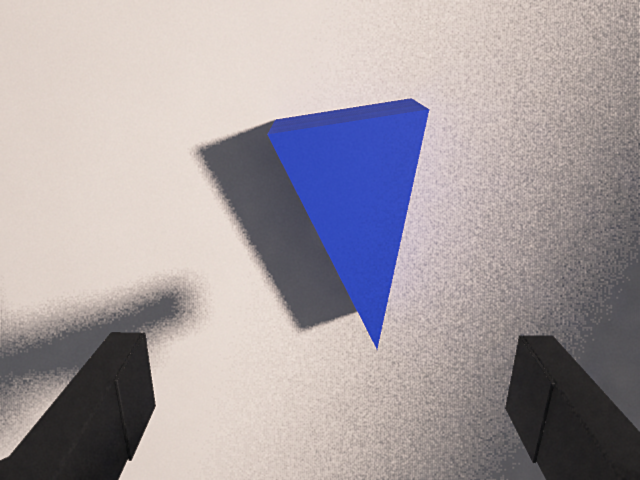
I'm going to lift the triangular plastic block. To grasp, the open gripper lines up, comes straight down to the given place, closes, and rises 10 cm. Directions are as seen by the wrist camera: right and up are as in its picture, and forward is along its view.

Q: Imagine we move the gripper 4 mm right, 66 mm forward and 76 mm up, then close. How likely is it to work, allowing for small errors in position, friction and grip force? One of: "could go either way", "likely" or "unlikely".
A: could go either way

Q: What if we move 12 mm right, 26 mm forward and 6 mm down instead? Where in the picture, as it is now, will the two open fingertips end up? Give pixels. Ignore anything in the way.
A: (231, 368) and (517, 370)

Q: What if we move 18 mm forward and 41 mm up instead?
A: (177, 182) and (482, 185)

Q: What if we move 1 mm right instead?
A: (156, 370) and (516, 373)

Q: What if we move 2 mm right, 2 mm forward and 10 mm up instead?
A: (164, 321) and (519, 324)

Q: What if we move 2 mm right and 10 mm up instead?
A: (161, 322) and (521, 325)

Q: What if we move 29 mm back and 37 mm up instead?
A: (82, 168) and (589, 173)
